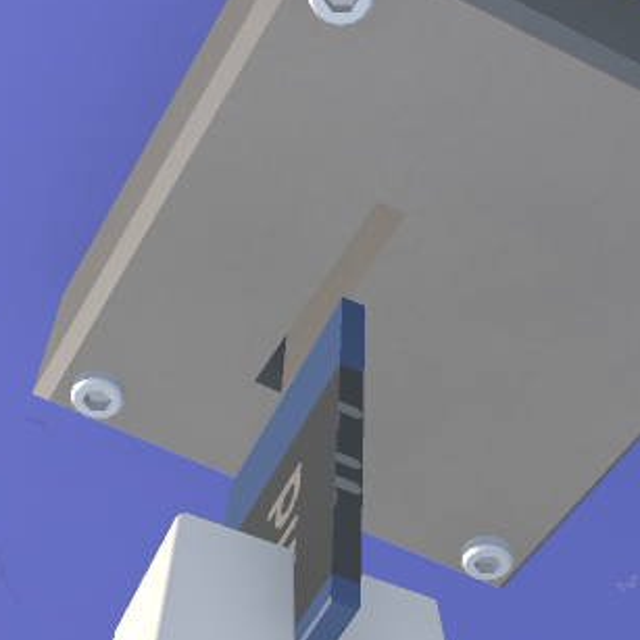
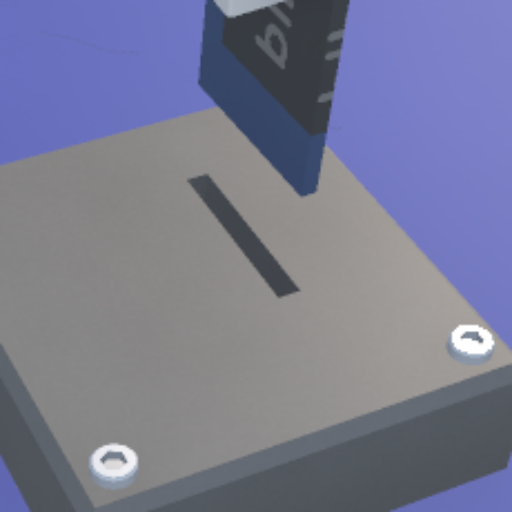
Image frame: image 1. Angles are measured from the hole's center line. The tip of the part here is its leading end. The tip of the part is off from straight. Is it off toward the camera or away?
away
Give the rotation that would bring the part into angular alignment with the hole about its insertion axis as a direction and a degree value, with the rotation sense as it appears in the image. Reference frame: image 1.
clockwise 3 deg
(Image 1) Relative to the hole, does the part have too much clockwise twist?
No.
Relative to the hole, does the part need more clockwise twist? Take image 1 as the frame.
Yes.
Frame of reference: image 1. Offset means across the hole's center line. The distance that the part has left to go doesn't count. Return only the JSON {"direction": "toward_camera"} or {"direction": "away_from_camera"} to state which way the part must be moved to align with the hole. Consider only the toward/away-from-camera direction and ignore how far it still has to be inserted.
{"direction": "toward_camera"}
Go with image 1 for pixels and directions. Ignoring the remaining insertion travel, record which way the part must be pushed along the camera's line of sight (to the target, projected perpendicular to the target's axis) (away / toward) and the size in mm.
Toward, 1 mm
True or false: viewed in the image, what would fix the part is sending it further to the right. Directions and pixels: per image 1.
True
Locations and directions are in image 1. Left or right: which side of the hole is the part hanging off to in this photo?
left
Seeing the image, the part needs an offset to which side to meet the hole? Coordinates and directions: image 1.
The right
